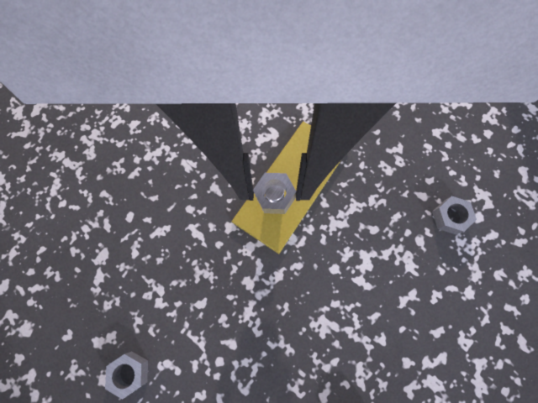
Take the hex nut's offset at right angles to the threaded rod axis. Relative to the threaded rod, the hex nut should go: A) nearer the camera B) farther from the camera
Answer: B
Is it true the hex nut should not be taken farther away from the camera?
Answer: No
